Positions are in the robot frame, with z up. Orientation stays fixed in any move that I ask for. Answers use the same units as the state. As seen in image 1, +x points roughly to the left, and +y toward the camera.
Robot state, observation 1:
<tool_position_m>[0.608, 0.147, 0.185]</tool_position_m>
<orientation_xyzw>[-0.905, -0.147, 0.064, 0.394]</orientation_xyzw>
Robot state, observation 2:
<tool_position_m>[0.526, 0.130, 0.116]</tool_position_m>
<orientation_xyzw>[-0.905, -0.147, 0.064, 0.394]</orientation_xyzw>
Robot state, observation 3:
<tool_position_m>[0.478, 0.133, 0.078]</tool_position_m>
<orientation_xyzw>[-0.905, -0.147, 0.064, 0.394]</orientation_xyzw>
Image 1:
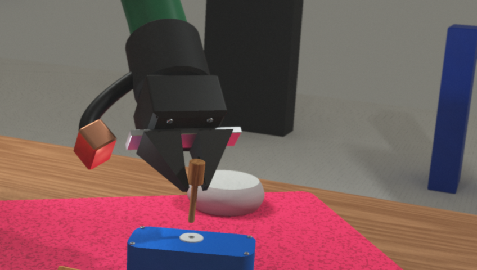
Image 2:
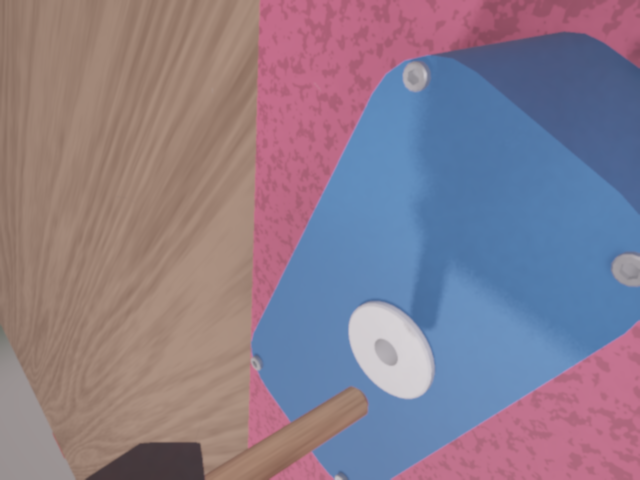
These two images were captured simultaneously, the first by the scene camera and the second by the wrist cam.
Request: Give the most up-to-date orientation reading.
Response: [-0.905, -0.147, 0.064, 0.394]

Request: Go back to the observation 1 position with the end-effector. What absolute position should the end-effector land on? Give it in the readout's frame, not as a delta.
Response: [0.608, 0.147, 0.185]

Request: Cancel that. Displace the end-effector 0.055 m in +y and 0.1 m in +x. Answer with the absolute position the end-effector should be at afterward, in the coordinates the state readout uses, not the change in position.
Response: [0.578, 0.188, 0.078]
